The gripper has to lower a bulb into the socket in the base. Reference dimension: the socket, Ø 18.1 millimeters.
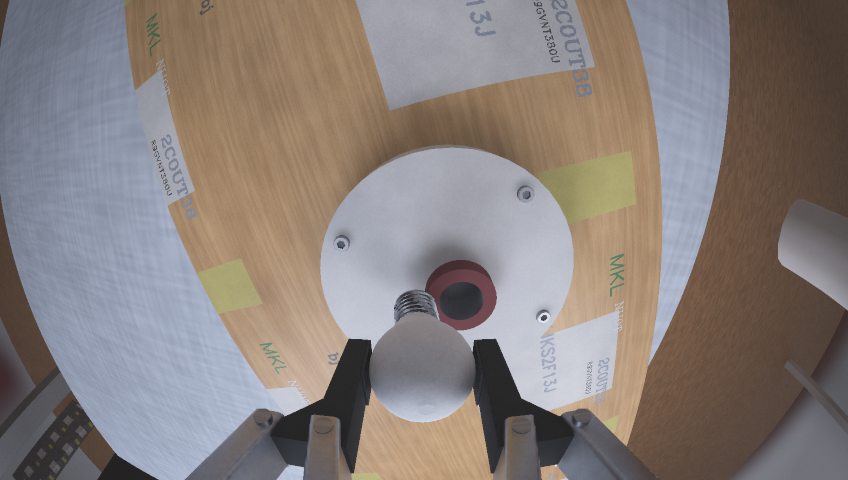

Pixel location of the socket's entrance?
(461, 301)

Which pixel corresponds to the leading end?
(414, 306)

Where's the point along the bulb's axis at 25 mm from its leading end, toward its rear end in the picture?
(419, 346)

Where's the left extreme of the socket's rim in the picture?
(439, 303)

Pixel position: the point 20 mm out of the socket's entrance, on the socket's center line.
(467, 331)

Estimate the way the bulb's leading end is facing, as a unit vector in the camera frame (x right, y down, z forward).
[-0.08, -0.34, 0.94]

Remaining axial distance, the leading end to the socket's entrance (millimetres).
2 mm

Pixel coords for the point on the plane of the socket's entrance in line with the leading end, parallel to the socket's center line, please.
(415, 304)

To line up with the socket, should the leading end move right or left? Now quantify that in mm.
19 mm right

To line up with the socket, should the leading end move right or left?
Right
